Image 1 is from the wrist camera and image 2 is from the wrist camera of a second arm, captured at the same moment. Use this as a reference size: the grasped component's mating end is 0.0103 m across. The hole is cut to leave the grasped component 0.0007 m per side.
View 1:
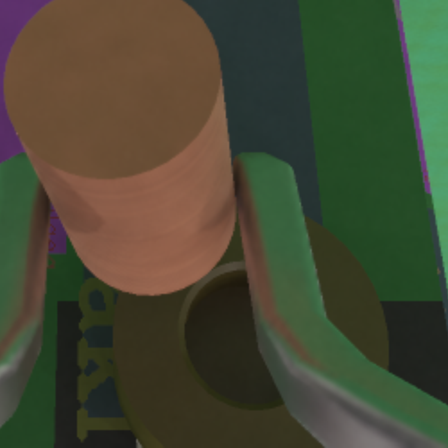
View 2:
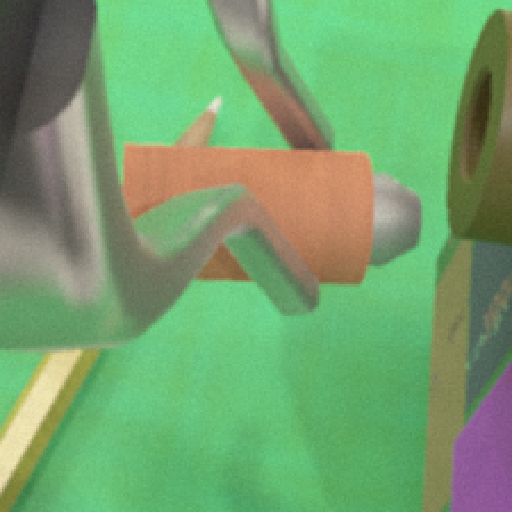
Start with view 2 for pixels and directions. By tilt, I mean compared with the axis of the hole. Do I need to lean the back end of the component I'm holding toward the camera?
No.
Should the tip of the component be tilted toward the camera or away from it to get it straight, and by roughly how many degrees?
Toward the camera, 4°
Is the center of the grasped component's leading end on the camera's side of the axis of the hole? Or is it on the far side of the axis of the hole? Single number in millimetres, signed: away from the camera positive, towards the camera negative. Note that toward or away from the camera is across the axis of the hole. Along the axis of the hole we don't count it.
1.7
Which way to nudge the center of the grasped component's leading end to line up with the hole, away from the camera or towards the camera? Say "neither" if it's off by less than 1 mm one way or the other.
Towards
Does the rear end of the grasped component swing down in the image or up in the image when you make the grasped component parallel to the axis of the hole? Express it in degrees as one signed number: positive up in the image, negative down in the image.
6
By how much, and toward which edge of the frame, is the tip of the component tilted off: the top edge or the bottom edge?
6° toward the top edge
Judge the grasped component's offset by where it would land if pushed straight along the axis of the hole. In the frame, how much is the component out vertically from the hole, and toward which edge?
11.3 mm, toward the bottom edge
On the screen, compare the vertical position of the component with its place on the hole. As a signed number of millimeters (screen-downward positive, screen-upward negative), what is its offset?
+11.3 mm
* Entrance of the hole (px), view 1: (250, 333)
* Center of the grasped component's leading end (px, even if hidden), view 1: (157, 232)
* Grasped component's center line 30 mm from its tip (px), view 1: (115, 89)
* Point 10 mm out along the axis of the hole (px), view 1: (263, 302)
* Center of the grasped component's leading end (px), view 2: (415, 221)
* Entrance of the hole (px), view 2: (475, 125)
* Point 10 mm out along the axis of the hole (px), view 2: (383, 111)
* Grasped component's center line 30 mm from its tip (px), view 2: (144, 211)
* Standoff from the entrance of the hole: 4.3 mm
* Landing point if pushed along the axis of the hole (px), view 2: (453, 227)
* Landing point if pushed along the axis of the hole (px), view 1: (155, 247)
